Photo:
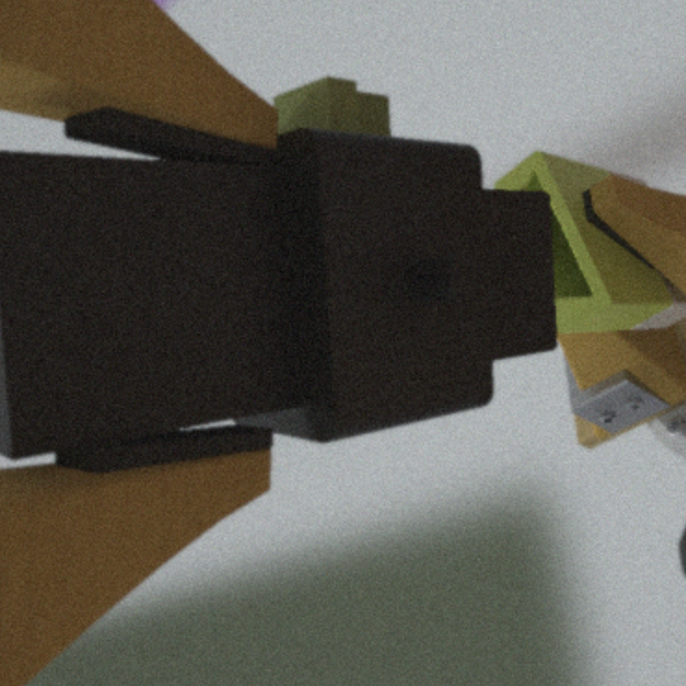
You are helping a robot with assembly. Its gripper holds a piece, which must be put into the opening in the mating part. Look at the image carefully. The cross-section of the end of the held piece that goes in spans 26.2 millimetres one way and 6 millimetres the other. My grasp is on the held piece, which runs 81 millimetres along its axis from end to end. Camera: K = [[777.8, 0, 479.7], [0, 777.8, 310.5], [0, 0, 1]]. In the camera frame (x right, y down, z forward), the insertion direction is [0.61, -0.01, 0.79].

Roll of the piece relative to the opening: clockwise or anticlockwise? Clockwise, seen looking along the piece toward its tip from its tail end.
clockwise
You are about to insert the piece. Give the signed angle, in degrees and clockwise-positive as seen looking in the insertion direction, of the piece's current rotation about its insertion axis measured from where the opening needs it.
+27°
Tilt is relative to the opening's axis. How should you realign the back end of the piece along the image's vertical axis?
Tilt it up
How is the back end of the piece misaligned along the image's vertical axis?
Tilted down
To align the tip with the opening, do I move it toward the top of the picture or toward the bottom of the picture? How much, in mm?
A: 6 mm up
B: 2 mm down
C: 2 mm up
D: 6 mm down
A
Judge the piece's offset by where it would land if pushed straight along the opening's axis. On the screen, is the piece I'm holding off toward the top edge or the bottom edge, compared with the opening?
bottom
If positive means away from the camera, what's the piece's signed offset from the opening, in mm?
-8 mm
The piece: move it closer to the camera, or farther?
Farther
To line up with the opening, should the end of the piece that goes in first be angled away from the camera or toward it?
away
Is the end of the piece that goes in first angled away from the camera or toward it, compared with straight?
toward
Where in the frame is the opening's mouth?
(549, 241)
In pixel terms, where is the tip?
(540, 271)
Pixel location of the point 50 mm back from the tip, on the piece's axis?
(275, 288)
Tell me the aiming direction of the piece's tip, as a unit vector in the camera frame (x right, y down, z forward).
[0.71, -0.08, 0.70]
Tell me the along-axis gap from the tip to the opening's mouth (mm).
14 mm
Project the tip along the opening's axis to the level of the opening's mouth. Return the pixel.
(582, 274)
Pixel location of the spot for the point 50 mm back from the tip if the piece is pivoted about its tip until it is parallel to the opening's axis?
(307, 258)
